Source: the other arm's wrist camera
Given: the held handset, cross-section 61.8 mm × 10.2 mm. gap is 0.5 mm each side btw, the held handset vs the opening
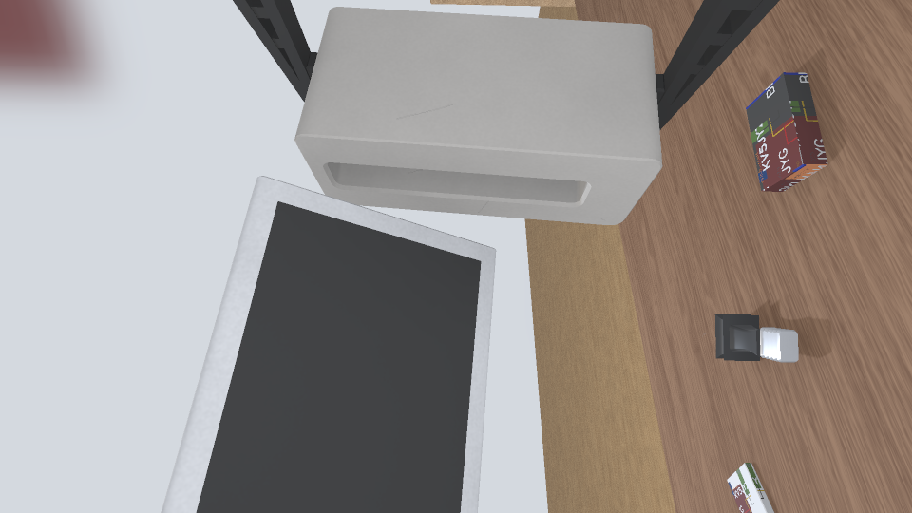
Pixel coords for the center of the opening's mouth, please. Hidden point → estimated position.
(455, 185)
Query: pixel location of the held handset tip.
(385, 222)
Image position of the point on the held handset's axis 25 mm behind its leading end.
(368, 319)
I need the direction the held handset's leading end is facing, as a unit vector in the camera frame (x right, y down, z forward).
[0.10, -0.93, 0.36]
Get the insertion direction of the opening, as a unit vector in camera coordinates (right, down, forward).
[0.10, -0.92, 0.37]
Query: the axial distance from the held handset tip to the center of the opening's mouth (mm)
9
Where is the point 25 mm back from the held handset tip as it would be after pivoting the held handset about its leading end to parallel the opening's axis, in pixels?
(368, 319)
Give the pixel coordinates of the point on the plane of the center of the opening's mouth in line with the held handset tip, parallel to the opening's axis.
(390, 190)
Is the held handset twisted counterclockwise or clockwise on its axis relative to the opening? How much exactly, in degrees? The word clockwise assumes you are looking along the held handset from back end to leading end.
30° clockwise
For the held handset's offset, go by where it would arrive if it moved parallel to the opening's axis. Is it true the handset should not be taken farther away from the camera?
Yes
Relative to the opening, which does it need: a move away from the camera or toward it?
toward
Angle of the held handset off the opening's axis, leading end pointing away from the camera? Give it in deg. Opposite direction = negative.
-1
